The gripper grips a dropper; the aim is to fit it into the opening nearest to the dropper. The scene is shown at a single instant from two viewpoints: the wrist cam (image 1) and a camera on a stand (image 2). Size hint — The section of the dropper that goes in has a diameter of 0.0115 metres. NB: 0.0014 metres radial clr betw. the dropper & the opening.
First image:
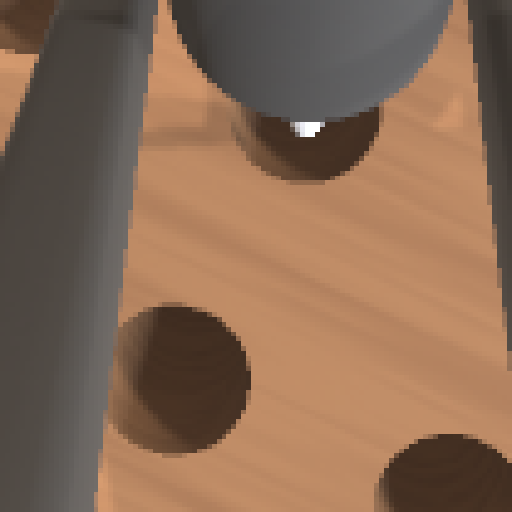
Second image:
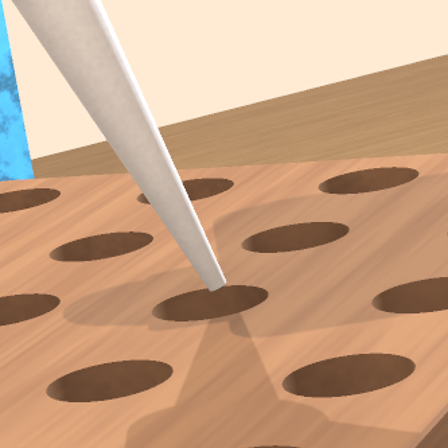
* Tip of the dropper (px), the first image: (306, 124)
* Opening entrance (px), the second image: (210, 303)
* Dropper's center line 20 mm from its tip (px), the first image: (307, 82)
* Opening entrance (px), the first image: (305, 107)
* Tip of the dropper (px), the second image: (218, 286)
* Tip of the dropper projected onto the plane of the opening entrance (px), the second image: (220, 301)
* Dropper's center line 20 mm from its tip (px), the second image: (137, 142)
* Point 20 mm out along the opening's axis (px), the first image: (305, 145)
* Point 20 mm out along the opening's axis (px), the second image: (183, 141)

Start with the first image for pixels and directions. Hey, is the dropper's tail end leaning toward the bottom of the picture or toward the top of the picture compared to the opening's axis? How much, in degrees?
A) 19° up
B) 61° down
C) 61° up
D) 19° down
A

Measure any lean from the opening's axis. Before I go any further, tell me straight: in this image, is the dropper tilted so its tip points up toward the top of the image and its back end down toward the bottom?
No

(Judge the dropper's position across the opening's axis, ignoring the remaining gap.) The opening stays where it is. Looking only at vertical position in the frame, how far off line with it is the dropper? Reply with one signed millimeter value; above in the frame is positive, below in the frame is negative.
-1 mm

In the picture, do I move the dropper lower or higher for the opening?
Move it higher in the picture.
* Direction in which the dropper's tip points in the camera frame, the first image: [-0.01, 0.31, 0.95]
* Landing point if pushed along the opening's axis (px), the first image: (306, 121)

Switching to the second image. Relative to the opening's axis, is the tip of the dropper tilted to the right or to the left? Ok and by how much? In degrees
19° right

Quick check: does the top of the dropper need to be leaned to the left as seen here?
No.
